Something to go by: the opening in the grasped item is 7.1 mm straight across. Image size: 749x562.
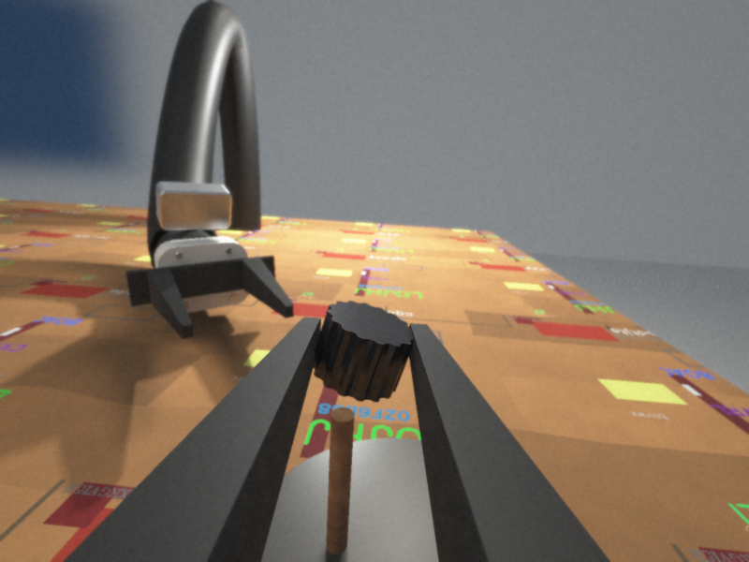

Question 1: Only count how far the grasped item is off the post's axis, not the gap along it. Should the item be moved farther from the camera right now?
No
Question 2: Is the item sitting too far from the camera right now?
Yes
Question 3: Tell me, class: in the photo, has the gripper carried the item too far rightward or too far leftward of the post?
It has carried it too far rightward.
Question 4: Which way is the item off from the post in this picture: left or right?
right
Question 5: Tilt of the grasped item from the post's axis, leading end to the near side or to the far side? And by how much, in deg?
Far side, 1°
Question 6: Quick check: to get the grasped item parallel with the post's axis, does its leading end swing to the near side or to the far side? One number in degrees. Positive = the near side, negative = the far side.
1
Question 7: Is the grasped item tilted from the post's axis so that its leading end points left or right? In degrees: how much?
Left, 15°
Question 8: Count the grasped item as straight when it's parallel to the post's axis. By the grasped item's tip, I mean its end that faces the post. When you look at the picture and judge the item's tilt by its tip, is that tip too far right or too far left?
The tip is too far left.
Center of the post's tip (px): (342,414)
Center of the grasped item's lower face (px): (353,373)
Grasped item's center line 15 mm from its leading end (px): (369,328)
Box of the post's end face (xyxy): [331, 407, 354, 421]
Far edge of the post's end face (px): (343,407)
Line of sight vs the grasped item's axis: 60°
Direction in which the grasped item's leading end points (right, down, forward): [-0.31, 0.91, 0.26]
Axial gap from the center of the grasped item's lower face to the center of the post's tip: 11.5 mm
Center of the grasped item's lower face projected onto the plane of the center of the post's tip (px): (352,408)
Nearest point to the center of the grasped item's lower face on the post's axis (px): (344,378)
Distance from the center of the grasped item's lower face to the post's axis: 4.2 mm
